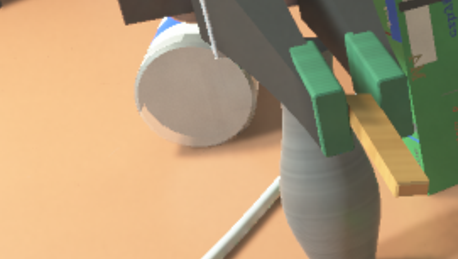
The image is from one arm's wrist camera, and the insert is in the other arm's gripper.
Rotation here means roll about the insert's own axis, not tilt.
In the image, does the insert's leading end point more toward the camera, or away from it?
toward
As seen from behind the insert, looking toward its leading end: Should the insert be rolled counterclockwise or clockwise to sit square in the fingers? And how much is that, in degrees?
clockwise, 15°
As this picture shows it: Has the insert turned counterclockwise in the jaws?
no
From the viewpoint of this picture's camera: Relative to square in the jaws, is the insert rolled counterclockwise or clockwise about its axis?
clockwise
